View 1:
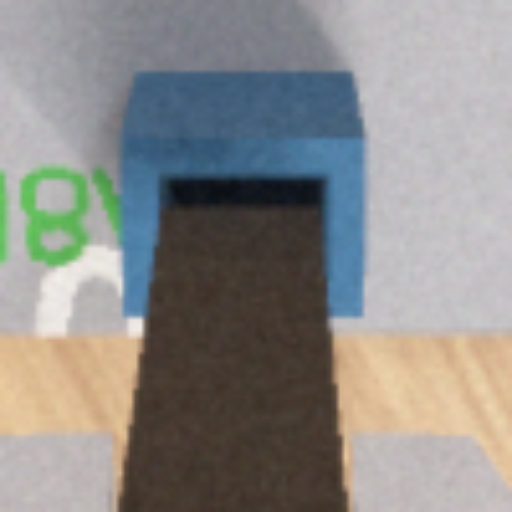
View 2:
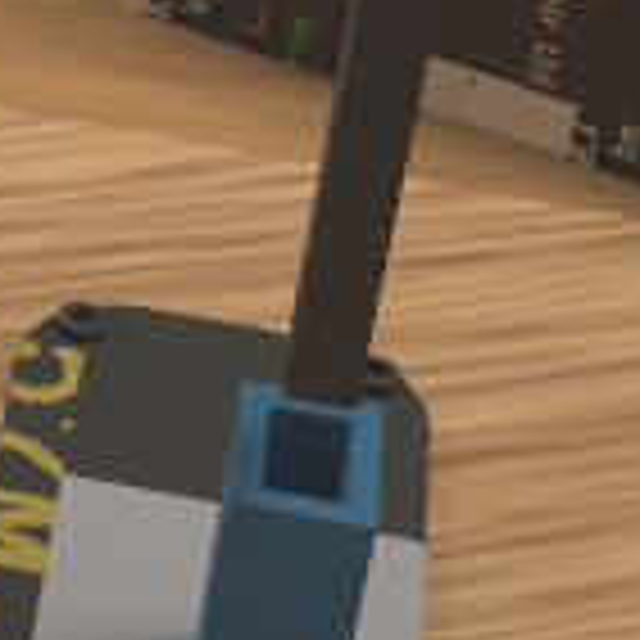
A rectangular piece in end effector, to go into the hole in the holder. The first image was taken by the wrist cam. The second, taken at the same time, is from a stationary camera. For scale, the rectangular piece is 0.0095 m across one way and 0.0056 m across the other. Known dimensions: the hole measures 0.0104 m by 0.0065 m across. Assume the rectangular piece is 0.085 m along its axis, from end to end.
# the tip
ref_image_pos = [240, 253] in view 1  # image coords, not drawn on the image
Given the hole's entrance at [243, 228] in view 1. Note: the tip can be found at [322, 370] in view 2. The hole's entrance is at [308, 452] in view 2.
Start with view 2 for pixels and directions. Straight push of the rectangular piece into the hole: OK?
Yes. It's lined up and straight, so slide it straight in.
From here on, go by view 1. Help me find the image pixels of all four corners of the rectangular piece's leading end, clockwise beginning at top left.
[160, 206], [319, 206], [319, 299], [161, 299]
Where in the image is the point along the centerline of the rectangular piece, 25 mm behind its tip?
[238, 350]
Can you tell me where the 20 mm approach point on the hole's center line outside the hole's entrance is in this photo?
[241, 297]
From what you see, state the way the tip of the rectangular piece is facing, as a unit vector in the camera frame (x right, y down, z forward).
[0.00, -0.32, 0.95]
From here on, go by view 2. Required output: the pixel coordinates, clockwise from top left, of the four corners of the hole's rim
[271, 404], [352, 419], [346, 502], [262, 486]
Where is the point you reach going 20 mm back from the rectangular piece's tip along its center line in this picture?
[362, 162]
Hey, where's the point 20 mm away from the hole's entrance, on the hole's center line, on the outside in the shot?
[347, 251]
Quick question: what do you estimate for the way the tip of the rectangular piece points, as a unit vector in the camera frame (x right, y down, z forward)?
[-0.05, 0.87, 0.49]
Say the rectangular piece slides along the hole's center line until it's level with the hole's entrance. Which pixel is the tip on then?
[305, 453]
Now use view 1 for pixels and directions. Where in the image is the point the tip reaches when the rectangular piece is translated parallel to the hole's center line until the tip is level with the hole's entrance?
[240, 225]
